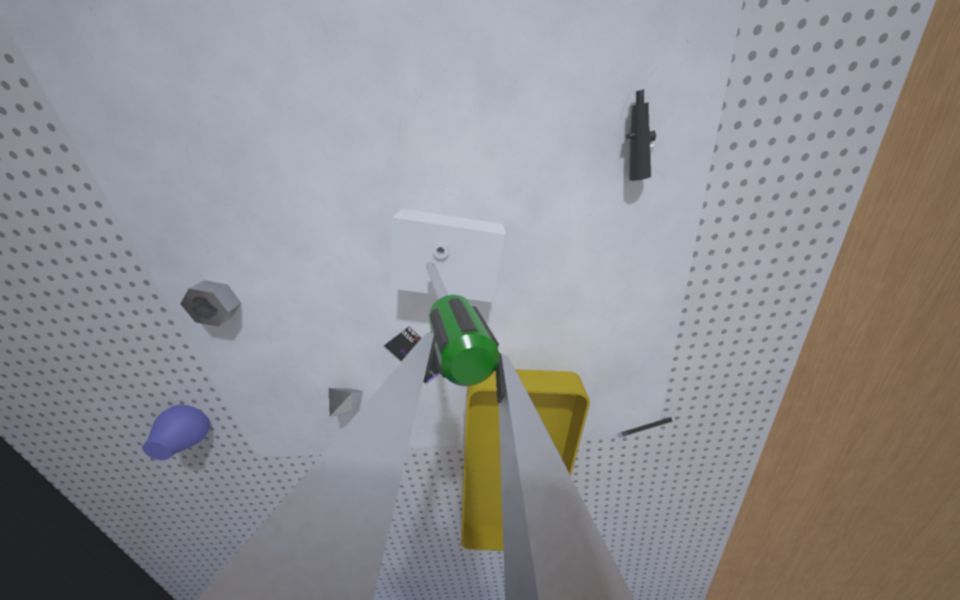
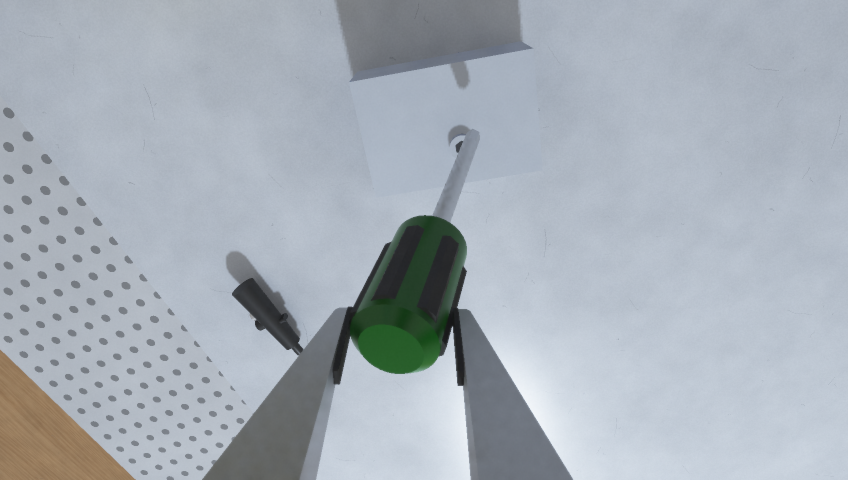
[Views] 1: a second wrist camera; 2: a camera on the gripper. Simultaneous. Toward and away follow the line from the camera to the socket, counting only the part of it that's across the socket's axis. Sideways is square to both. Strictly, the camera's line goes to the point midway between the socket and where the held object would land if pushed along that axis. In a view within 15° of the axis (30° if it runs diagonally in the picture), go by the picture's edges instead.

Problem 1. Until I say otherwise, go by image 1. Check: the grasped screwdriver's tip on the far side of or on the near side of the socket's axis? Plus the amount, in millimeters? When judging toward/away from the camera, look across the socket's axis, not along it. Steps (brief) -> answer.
Image 1: leading end at (430, 265), socket at (440, 250)
Image 2: leading end at (473, 135), socket at (462, 147)
Let g be the gap along the axis, d the offset away from image 1's camera, and s the offset to the right in image 1
s ≈ -3.2 mm
In image 1 it looks 11.5 mm out along the axis: 0.33 g + 0.94 d + 0.02 s = 11.5
In image 2 it looks -3.8 mm out along the axis: 0.29 g - 0.91 d - 0.3 s = -3.8
Solving: g = 10.6 mm, d = 8.6 mm
Answer: Far side, 8.6 mm
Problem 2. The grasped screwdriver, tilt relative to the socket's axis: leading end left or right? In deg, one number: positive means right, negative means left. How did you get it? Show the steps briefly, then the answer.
Leading end at (430, 265)
50 mm back along its center line: (441, 291)
If it were straight, that would be at (417, 297)
The difference has a component of 20.2 px right
At about 1.88 px/mm, that's 20.2 / 1.88 = 10.7 mm
Its back end leans asin(10.7 / 50) = 12° that way, so its leading end points left
Answer: -12
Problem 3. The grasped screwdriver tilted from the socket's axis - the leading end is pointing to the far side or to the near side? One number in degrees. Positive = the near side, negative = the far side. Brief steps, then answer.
Leading end at (430, 265)
50 mm back along its center line: (441, 291)
If it were straight, that would be at (417, 297)
The difference has a component of 12.8 px to the near side
At about 1.66 px/mm, that's 12.8 / 1.66 = 7.7 mm
Its back end leans asin(7.7 / 50) = 9° that way, so its leading end points to the far side
Answer: -9
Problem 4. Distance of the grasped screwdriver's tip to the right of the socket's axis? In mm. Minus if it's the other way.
-3.2
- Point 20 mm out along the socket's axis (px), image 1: (437, 260)
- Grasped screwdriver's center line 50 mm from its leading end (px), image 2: (451, 193)
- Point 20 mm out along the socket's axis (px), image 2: (465, 161)
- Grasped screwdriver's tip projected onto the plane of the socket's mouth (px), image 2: (471, 128)
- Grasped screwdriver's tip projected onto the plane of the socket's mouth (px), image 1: (432, 260)
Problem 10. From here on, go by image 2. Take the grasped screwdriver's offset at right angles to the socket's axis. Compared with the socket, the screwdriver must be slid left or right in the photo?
Left
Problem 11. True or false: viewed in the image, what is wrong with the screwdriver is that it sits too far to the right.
True
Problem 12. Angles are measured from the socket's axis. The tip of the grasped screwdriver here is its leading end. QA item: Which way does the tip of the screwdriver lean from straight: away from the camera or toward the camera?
The tip leans 4° toward the camera.
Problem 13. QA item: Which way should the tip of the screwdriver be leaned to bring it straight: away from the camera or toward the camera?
The tip should be leaned 4° away from the camera.
